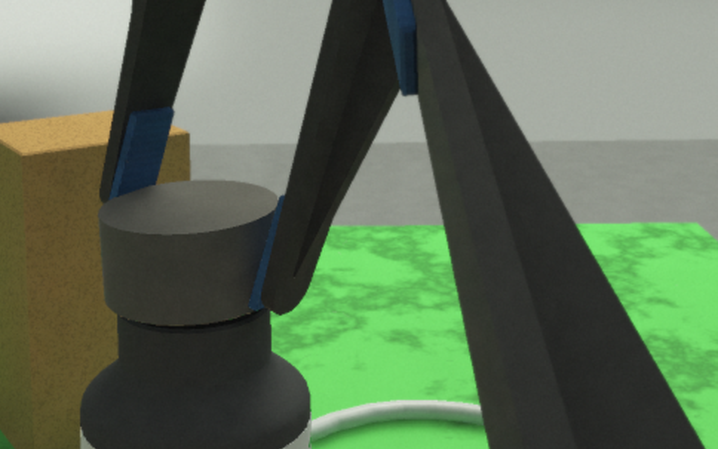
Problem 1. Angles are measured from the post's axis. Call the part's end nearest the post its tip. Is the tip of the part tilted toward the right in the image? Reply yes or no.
yes
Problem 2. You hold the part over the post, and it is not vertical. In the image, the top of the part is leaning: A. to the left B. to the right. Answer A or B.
A
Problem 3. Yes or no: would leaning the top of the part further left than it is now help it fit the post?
no
